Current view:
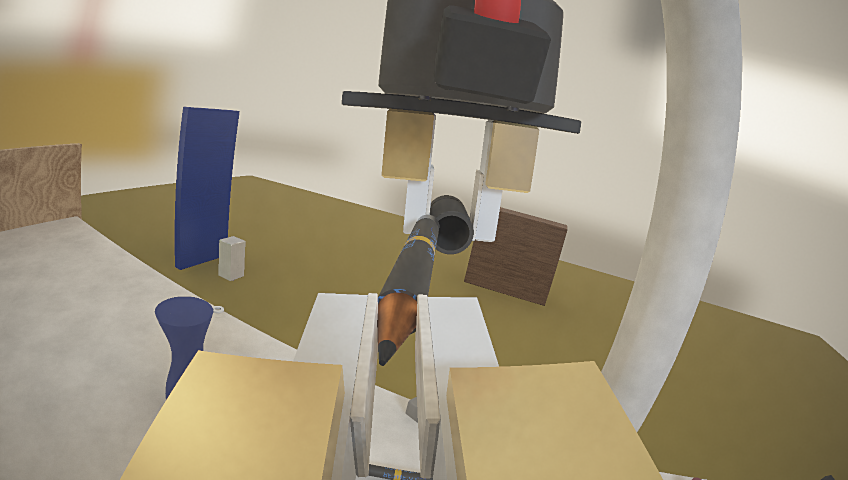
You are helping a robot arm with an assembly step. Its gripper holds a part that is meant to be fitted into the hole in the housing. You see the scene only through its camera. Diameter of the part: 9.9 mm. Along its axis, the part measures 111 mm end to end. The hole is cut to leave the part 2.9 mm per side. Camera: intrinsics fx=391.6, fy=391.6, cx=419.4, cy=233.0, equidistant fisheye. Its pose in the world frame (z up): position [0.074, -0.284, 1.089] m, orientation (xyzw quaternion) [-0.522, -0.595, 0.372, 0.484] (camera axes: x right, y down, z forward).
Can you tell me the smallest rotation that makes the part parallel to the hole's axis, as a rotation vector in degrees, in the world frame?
[0, 6, 6]

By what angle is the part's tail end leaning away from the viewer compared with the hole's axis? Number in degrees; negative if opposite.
-8

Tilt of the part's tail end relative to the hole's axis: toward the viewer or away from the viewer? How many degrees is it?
toward, 8 degrees

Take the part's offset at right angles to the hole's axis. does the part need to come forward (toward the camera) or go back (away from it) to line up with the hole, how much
back, 5.4 mm

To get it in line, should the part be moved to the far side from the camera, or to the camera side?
To the far side from the camera, 5.4 mm.

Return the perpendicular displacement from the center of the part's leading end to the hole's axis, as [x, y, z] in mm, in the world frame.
[-0.1, 10.6, -1.7]

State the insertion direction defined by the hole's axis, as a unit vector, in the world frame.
[-1.00, 0.00, 0.06]

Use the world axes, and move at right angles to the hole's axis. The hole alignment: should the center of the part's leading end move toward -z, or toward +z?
-z

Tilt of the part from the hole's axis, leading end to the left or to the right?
right

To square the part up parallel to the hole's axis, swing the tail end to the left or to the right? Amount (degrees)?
right, 3 degrees
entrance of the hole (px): (451, 233)
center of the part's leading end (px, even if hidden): (427, 225)
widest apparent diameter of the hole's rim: 37 px
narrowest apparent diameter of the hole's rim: 35 px
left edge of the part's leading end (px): (418, 227)
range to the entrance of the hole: 16.6 cm
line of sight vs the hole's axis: 19 degrees
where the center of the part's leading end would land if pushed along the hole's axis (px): (427, 225)
